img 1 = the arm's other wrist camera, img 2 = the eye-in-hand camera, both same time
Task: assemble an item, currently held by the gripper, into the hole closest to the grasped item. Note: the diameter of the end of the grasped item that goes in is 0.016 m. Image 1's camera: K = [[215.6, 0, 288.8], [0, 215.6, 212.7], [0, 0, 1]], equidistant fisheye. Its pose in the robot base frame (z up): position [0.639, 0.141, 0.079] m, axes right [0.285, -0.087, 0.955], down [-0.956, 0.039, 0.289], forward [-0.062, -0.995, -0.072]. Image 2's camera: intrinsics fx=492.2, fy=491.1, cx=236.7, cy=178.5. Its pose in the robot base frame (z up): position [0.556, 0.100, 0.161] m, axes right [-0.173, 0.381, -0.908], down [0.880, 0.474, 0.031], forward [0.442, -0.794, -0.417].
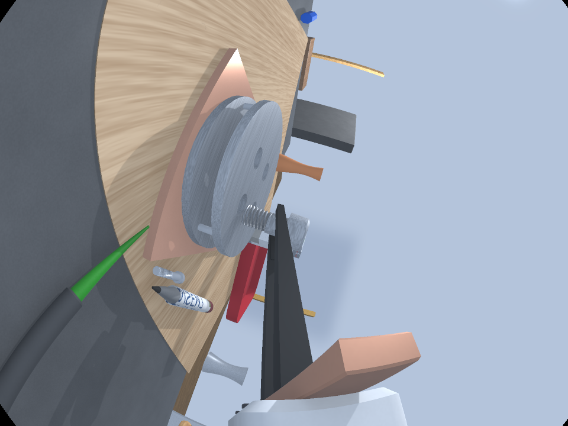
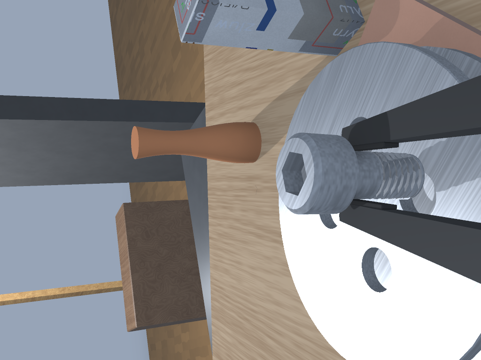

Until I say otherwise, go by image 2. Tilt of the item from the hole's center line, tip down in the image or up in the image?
Down
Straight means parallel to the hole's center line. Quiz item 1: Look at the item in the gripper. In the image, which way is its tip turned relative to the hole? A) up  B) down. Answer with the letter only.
B
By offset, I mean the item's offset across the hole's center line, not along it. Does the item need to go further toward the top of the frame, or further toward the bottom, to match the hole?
Further toward the bottom
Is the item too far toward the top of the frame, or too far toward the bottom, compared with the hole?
Too far toward the top
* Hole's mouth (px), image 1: [242, 205]
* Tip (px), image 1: [245, 214]
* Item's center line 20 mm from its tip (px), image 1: [271, 223]
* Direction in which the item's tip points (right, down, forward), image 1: [-0.94, -0.34, 0.06]
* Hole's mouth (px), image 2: [416, 195]
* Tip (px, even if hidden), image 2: [408, 176]
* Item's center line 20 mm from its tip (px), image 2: [361, 175]
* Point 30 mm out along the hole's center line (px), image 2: [345, 199]
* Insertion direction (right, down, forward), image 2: [0.91, -0.03, 0.42]
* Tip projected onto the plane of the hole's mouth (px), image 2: [416, 176]
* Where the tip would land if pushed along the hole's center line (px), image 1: [241, 212]
